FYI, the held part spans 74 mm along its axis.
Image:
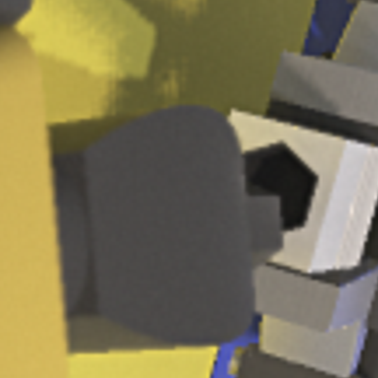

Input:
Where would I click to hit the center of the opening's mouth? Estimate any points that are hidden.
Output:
(269, 190)

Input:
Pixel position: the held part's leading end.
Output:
(240, 226)

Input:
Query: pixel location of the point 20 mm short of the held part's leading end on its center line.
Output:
(160, 231)

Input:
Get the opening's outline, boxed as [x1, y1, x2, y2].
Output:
[223, 142, 317, 238]

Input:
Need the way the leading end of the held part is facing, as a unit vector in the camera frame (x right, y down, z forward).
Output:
[0.47, -0.03, 0.88]

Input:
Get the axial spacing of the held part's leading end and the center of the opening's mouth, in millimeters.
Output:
6

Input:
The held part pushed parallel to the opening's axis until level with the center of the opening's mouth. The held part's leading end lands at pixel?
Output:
(258, 226)

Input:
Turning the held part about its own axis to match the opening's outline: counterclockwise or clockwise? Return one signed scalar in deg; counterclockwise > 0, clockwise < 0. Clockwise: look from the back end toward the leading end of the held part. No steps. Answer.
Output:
-21

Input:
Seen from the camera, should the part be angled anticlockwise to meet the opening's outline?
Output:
No

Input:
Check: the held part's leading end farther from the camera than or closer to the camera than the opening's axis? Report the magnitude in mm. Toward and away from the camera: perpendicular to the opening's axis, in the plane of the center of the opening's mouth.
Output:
1 mm farther

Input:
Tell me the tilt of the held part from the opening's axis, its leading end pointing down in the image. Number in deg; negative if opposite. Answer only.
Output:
-1

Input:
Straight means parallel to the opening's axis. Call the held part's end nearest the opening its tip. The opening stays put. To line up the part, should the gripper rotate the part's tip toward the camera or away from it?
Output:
Rotate the tip 2° away from the camera.
